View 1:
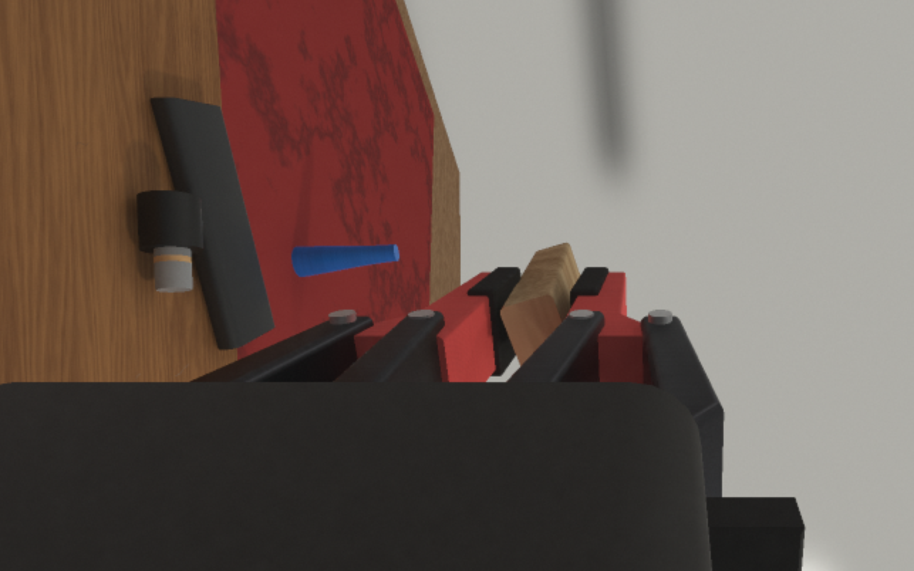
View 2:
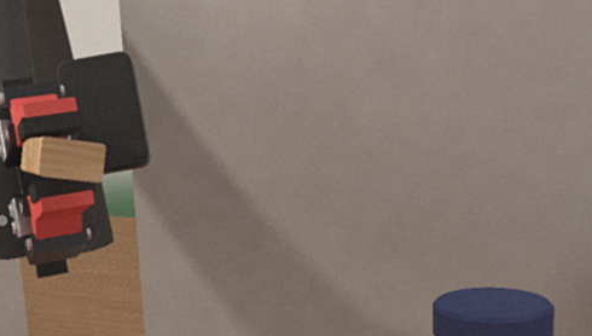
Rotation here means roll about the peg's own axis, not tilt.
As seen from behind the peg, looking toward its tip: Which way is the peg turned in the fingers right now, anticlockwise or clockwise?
anticlockwise

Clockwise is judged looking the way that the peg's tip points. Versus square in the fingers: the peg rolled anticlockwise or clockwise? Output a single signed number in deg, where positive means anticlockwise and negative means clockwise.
16
